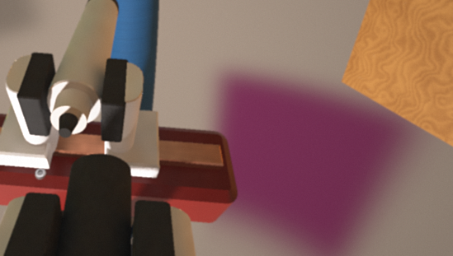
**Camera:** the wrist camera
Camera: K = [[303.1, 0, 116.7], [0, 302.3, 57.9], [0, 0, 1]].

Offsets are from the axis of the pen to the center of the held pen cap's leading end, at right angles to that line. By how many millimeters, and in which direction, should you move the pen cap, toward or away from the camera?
1.8 mm toward the camera
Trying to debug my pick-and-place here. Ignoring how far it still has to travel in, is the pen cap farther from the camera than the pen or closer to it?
Farther
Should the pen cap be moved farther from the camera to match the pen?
No
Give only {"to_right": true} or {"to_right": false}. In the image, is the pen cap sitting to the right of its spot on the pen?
{"to_right": true}
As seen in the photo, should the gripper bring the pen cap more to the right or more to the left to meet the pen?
It should bring it more to the left.
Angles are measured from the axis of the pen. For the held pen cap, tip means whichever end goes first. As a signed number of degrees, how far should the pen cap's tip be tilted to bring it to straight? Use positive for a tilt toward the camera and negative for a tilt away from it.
-7.6°
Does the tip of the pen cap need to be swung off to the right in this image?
Yes.
